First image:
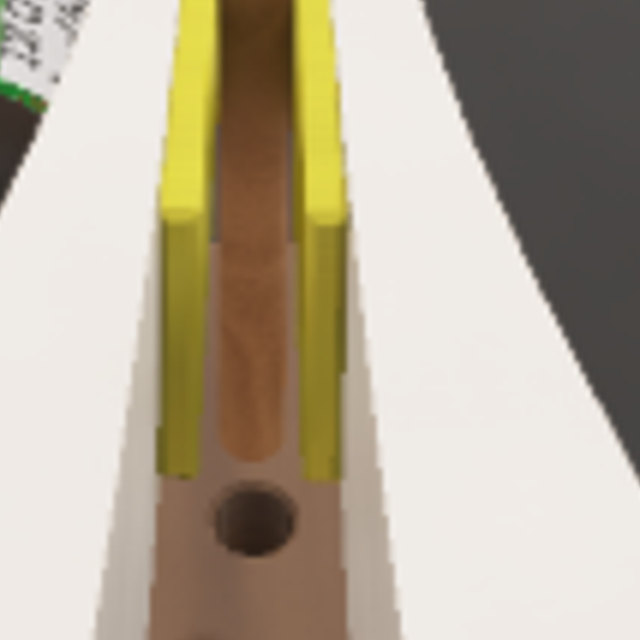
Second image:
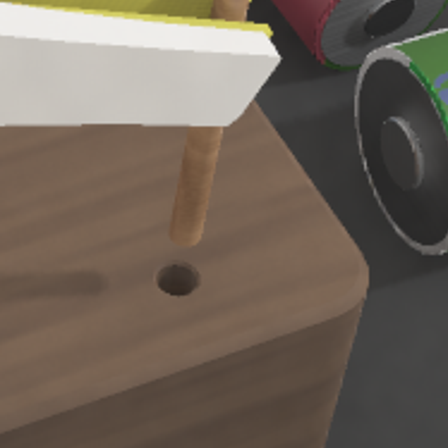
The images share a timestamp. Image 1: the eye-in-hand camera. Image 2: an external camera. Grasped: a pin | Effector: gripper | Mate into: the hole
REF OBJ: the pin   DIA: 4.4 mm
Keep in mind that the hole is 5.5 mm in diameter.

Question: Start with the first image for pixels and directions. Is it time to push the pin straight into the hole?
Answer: Yes. It's lined up and straight, so guide it straight in.
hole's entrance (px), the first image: [253, 518]
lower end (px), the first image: [251, 434]
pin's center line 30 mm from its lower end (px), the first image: [254, 124]
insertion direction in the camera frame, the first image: [0.02, 0.79, 0.61]
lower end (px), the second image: [184, 234]
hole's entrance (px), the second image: [176, 278]
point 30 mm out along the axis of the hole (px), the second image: [205, 135]
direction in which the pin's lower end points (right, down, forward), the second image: [0.03, 0.57, 0.82]
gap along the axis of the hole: 9.4 mm
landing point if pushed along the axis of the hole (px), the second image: [176, 277]
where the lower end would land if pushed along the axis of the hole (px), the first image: [250, 518]
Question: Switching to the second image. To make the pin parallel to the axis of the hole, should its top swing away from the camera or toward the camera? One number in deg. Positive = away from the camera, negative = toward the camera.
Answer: 0
